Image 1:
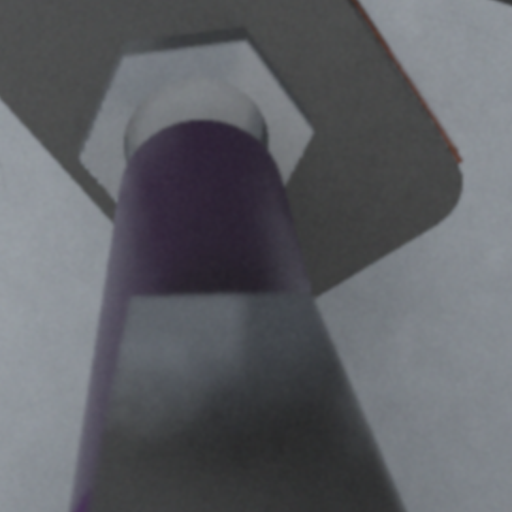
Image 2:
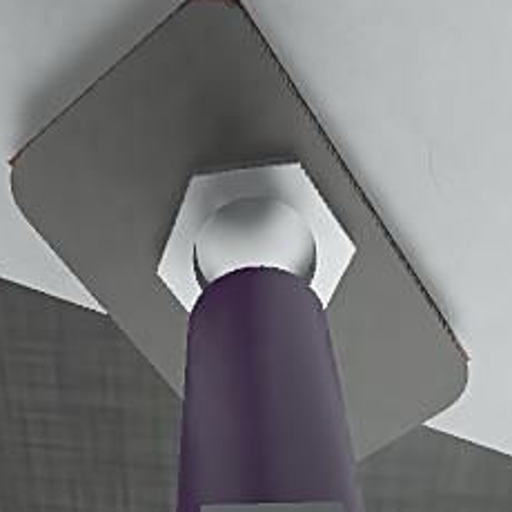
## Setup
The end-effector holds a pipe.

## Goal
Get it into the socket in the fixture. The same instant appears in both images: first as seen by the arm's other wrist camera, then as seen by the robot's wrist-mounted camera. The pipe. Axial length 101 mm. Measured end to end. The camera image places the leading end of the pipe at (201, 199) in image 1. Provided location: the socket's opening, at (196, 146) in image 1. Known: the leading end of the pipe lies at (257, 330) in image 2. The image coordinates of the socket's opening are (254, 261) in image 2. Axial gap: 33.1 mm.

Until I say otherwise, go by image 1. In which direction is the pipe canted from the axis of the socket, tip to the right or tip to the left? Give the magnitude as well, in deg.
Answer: Right, 1 degree
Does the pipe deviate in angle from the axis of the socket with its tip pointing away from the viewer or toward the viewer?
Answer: Away
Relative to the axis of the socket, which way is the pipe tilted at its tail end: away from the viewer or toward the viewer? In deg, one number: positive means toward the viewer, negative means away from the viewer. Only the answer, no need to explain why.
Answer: 8
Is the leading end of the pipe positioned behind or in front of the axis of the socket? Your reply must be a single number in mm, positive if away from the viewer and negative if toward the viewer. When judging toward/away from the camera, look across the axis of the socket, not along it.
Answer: -5.2
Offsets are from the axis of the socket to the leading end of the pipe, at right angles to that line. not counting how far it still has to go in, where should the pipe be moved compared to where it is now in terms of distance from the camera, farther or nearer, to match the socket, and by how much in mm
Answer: farther, 5.2 mm
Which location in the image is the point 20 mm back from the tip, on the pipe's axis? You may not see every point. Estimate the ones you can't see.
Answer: (203, 242)
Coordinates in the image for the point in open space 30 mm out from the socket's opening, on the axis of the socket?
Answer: (203, 215)
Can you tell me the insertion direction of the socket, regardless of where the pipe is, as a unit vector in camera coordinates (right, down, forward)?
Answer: [-0.01, -0.54, 0.84]
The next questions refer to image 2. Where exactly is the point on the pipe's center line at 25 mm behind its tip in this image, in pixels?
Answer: (261, 394)
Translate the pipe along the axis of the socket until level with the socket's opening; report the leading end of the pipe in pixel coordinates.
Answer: (256, 281)
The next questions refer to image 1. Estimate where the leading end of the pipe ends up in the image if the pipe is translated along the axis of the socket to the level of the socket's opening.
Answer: (194, 124)
